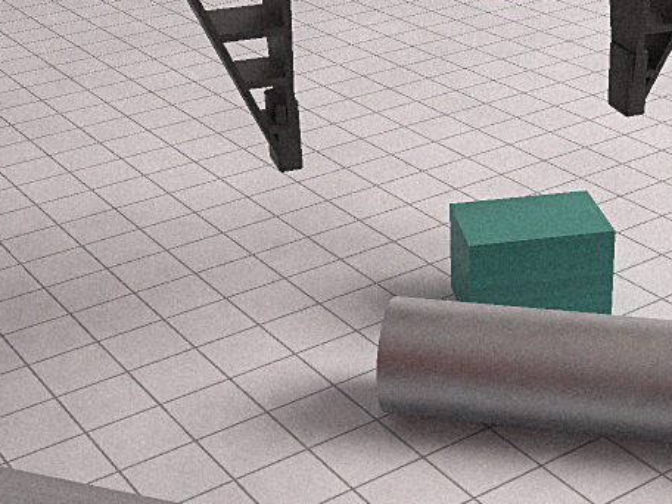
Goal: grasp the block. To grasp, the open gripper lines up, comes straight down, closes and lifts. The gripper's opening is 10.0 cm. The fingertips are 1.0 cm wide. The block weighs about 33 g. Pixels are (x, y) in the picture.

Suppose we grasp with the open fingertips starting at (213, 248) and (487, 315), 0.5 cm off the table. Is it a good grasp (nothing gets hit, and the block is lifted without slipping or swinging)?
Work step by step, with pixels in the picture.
Way in: a finger hits the block at (515, 242).
Answer: No
